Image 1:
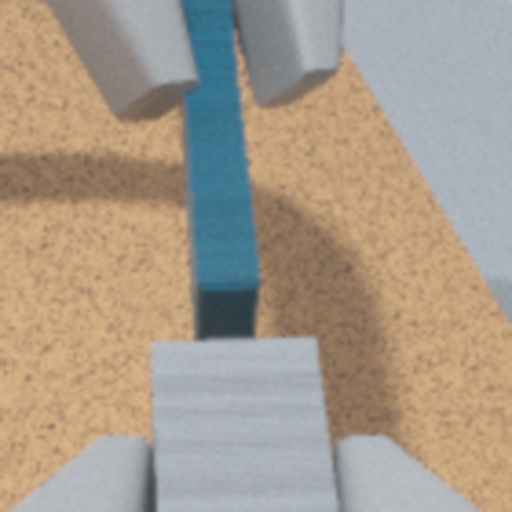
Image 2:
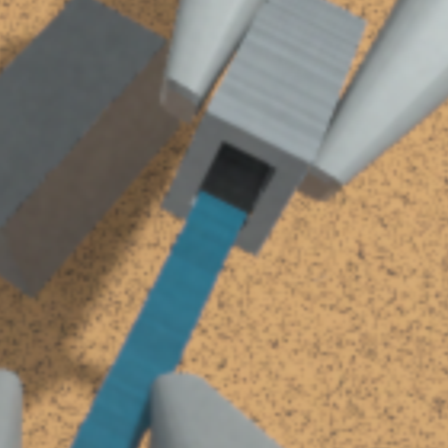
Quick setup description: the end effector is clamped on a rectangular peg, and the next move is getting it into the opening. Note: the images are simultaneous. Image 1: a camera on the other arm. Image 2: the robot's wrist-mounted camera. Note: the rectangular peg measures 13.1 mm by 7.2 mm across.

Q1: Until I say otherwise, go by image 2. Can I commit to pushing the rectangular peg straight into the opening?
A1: Yes. It's lined up and straight, so push it straight in.

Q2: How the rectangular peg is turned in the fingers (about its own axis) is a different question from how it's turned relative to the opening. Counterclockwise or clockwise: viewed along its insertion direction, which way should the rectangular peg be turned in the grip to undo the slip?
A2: It should be turned counterclockwise in the grip.

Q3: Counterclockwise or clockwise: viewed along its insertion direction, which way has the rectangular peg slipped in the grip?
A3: It has slipped clockwise in the grip.

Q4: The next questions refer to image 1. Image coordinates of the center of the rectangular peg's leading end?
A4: (227, 322)

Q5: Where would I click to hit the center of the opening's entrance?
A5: (228, 399)

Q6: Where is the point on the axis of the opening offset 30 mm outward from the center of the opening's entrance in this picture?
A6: (212, 203)

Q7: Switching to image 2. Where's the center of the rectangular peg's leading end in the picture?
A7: (209, 228)

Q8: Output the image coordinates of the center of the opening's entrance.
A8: (232, 187)

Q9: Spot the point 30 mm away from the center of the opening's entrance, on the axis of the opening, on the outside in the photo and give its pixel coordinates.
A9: (165, 327)

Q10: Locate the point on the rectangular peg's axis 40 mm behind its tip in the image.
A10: (106, 440)

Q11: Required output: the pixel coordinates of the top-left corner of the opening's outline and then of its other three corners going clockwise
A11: (222, 140), (277, 168), (242, 231), (190, 204)

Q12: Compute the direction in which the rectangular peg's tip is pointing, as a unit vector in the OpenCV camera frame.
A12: [0.37, -0.61, 0.71]

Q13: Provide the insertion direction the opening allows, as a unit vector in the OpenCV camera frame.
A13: [0.37, -0.61, 0.70]

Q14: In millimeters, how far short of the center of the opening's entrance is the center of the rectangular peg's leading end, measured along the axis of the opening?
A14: 10.5 mm

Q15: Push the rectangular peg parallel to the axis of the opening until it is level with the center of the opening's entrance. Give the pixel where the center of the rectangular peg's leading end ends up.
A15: (231, 182)

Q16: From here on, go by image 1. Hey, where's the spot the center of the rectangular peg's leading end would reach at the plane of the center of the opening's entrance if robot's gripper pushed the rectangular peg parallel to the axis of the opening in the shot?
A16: (233, 396)
